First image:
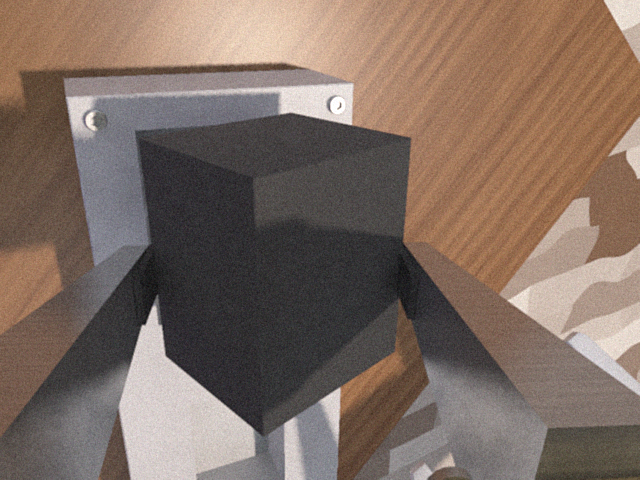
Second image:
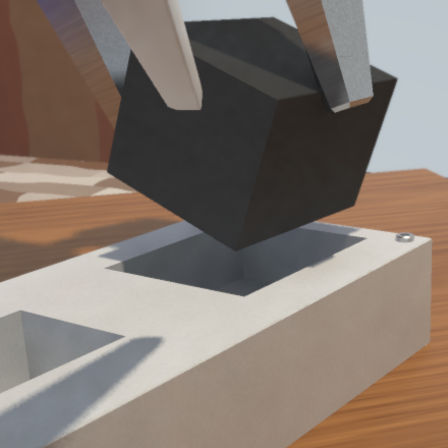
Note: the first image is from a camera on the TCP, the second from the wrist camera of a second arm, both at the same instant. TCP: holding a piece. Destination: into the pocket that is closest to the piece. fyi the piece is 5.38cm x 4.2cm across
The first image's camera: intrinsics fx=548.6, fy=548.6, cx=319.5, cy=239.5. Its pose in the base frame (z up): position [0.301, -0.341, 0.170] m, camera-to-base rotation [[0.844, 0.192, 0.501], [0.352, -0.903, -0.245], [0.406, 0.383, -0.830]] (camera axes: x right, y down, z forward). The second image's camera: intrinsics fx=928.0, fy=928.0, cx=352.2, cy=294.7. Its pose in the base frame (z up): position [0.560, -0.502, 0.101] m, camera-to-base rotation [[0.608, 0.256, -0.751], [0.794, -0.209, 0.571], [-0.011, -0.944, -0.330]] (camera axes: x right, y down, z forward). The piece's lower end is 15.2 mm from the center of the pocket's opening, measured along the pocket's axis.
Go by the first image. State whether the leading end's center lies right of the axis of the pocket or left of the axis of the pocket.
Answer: left
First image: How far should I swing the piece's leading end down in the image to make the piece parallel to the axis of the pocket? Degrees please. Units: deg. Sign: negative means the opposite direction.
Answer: 0
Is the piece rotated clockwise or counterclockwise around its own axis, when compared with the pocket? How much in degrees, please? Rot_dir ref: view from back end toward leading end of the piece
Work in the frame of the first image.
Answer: 0 degrees
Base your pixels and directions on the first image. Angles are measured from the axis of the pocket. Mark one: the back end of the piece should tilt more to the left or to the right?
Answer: left
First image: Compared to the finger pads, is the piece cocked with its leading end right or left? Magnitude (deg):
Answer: left, 40 degrees
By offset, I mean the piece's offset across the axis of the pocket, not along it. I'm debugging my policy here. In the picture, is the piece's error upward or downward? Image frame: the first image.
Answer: Upward
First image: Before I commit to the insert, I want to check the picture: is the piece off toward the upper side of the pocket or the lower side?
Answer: It's off toward the upper side in the picture.
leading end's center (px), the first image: (228, 231)
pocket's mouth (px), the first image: (229, 224)
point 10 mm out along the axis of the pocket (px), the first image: (239, 237)
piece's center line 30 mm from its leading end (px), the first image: (312, 270)
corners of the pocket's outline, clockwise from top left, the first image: (134, 130), (302, 118), (301, 296), (158, 325)
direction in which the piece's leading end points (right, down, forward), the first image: [-0.70, -0.29, 0.65]
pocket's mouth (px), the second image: (242, 252)
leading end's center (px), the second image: (237, 190)
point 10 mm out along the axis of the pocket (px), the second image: (240, 215)
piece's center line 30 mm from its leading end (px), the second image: (266, 84)
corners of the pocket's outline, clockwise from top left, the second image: (103, 268), (240, 218), (367, 238), (244, 296)
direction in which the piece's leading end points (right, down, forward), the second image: [-0.30, 0.83, 0.47]
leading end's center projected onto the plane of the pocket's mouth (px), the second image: (240, 246)
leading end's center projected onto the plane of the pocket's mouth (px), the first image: (214, 210)
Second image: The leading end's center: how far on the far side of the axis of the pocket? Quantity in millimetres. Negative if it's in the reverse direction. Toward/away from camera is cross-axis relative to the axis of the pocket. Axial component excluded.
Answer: 6
